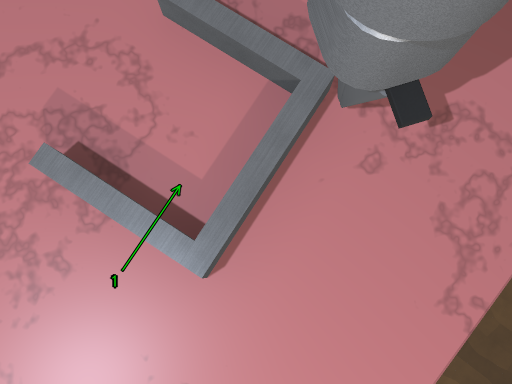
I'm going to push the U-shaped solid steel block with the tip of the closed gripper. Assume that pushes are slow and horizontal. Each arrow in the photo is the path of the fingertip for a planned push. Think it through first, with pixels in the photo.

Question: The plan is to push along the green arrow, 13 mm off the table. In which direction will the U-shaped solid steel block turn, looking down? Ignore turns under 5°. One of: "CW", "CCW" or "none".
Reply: Center of mass: [210, 139]
Path: [122, 270] to [179, 185]
The line of the push goes through the center of mass.
That leaves almost no lever to turn it.
Answer: none
